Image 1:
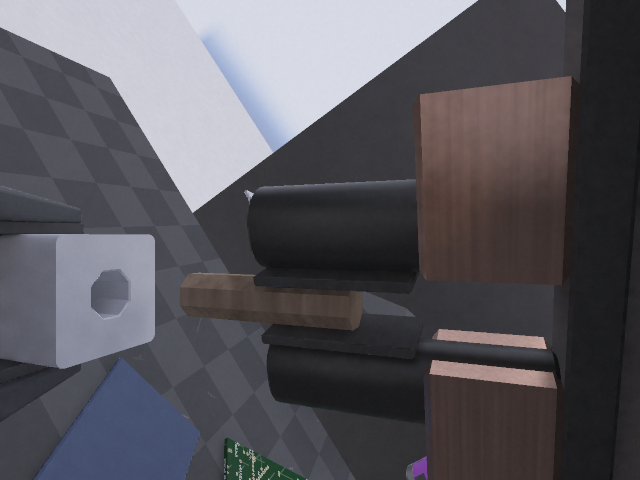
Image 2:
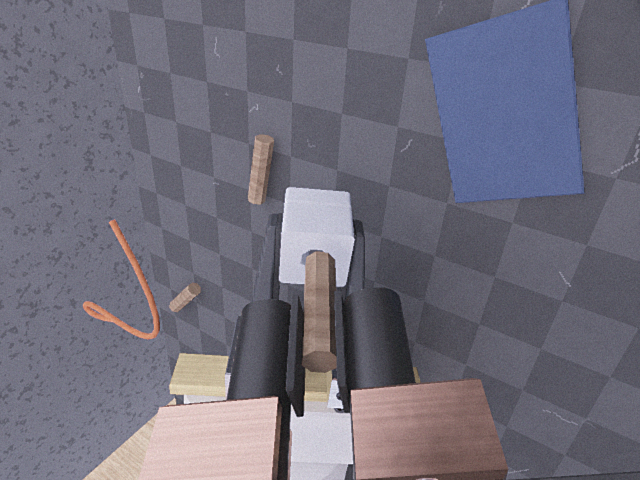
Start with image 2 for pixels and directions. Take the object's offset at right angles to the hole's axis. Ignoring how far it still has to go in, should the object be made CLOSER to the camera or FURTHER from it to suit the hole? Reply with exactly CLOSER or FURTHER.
FURTHER
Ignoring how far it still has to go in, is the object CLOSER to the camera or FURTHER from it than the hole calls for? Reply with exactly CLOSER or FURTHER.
CLOSER
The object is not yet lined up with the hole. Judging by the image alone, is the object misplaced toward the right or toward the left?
Toward the right
